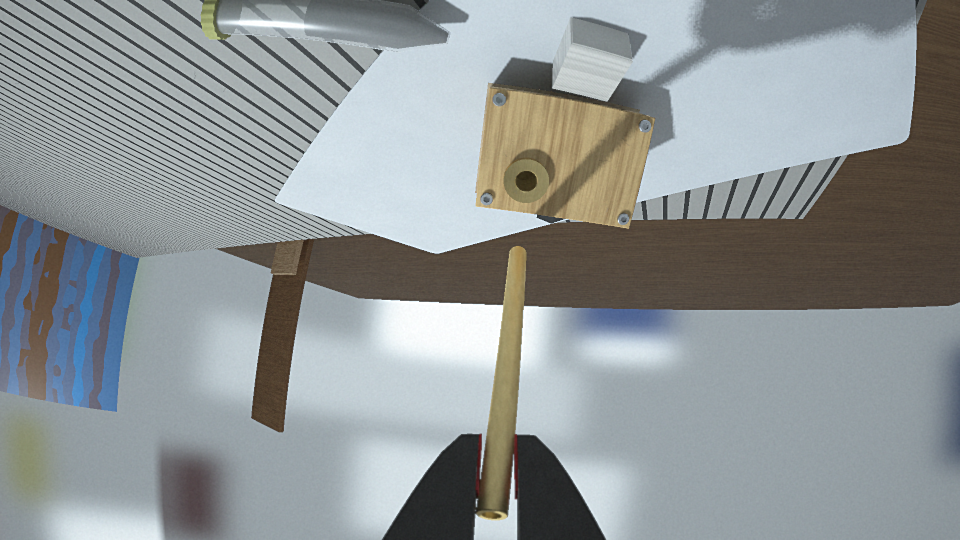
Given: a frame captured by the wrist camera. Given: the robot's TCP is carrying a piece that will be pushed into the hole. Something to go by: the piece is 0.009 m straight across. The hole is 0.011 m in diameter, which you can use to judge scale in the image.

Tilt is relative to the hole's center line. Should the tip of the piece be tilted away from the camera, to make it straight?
Yes

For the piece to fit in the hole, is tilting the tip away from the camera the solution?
Yes

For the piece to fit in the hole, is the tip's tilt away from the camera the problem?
No

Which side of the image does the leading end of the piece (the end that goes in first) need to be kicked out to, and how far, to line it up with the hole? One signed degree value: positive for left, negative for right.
5°

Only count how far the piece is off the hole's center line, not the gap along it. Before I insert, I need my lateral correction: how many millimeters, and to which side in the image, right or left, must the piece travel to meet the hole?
9.4 mm, right

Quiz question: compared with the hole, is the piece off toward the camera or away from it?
Away from it

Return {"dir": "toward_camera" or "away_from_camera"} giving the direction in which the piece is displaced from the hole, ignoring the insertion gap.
{"dir": "away_from_camera"}
